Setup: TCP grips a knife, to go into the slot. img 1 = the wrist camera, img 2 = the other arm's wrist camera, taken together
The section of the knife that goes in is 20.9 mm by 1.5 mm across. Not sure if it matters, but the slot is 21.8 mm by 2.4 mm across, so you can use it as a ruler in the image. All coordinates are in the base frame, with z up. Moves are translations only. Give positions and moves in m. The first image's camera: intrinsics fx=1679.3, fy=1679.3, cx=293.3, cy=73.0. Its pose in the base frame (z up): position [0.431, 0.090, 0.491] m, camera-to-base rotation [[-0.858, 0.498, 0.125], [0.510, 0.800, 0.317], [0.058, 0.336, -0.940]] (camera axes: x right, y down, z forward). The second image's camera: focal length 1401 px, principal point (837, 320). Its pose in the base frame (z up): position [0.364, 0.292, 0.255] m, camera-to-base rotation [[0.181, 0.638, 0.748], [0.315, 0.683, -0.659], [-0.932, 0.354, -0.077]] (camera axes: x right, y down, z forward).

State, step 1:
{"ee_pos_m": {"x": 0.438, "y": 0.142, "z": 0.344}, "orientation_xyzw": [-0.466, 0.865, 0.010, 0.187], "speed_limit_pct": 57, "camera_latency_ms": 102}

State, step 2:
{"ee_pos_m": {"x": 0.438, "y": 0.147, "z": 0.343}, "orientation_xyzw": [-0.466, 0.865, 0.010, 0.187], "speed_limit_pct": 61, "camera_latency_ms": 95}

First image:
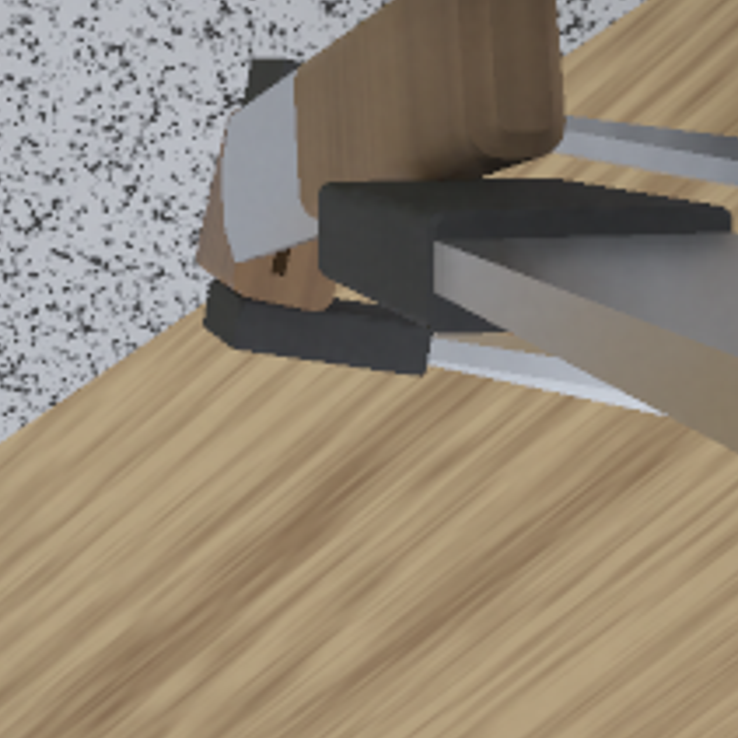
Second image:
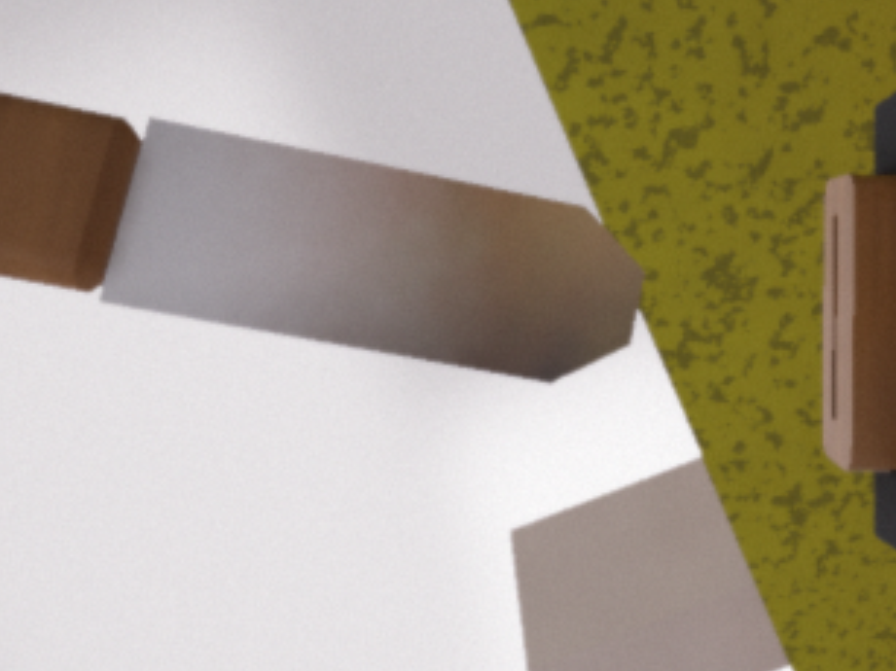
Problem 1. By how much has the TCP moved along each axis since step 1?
{"x": 0.000, "y": 0.005, "z": -0.001}

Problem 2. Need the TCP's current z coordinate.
0.343

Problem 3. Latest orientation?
[-0.466, 0.865, 0.010, 0.187]
